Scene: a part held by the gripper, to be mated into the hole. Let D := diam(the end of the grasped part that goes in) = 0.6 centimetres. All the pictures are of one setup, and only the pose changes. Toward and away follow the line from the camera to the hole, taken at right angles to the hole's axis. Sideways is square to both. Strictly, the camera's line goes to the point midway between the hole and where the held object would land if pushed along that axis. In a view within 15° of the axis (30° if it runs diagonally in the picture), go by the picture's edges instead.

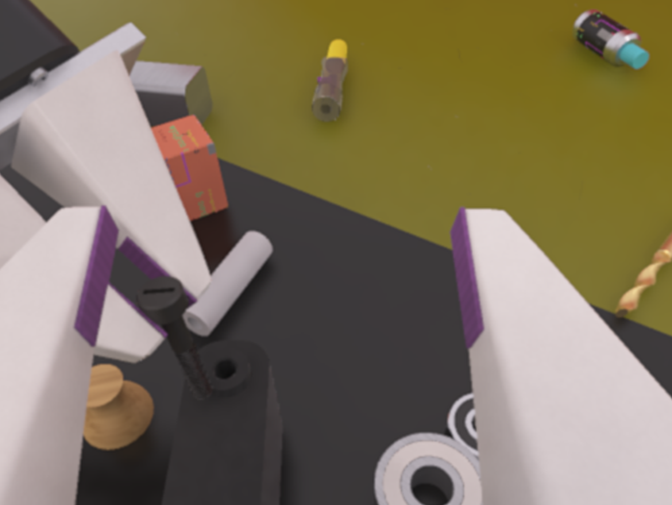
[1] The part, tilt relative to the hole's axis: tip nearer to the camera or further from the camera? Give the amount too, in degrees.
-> 5° nearer

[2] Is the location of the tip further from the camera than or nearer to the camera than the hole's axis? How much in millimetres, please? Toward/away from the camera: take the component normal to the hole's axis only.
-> 5.0 mm nearer

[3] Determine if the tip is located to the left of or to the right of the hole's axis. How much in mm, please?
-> 8.1 mm left

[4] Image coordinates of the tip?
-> [202, 391]

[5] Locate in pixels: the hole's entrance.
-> [224, 368]

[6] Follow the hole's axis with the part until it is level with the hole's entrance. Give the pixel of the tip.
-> [203, 392]

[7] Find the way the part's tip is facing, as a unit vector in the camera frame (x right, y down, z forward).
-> [0.12, 0.72, 0.68]

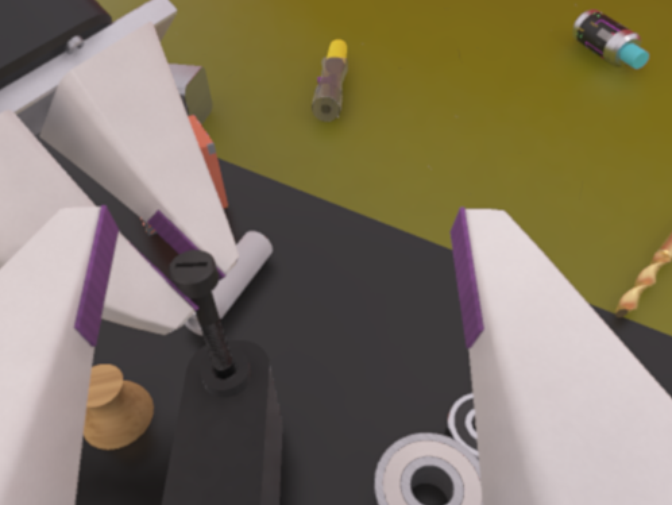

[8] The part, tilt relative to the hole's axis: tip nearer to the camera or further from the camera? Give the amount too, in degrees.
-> 0°

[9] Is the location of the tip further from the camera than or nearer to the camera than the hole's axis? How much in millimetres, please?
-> 0.0 mm

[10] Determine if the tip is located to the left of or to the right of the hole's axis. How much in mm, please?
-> 0.0 mm

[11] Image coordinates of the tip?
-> [222, 361]

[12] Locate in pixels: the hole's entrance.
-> [224, 368]

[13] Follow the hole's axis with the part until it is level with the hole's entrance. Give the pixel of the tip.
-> [224, 368]

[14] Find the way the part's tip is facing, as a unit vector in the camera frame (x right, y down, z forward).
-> [0.06, 0.68, 0.73]
